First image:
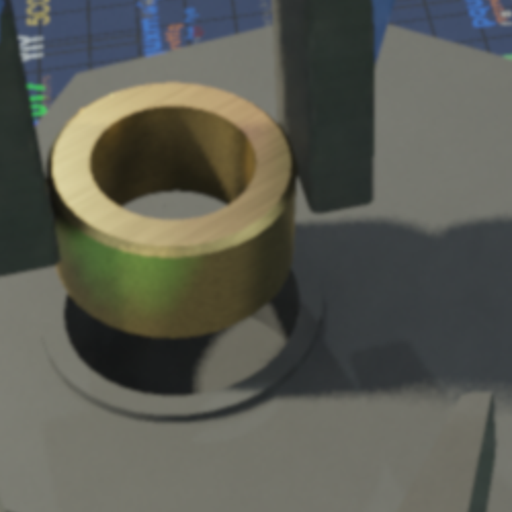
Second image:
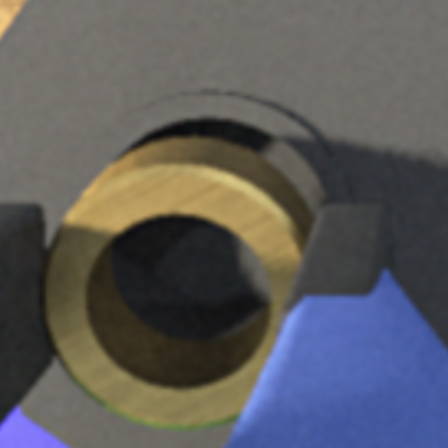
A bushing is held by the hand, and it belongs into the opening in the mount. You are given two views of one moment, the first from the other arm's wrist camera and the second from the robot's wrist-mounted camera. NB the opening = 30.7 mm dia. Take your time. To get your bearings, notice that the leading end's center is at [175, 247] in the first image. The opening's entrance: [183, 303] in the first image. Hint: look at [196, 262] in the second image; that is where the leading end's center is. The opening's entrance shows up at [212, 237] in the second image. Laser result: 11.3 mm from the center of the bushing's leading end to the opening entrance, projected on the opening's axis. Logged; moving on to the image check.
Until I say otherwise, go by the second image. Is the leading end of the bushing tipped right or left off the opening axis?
Left
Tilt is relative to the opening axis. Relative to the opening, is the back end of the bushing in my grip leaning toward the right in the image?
Yes
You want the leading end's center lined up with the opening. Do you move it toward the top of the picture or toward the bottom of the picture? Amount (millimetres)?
0.0 mm
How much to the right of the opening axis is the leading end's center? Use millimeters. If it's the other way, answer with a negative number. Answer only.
-0.1
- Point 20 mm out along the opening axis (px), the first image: [171, 200]
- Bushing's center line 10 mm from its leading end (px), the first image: [174, 193]
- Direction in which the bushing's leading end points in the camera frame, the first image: [-0.17, 0.68, 0.71]
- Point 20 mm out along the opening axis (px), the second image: [183, 282]
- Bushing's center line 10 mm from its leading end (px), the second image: [185, 287]
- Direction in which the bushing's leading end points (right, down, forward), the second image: [-0.05, -0.24, 0.97]
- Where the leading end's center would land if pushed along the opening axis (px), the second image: [211, 237]
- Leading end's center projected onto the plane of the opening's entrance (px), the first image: [182, 304]
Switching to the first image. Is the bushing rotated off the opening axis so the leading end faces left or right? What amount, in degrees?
3° left
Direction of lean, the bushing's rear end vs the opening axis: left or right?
Right
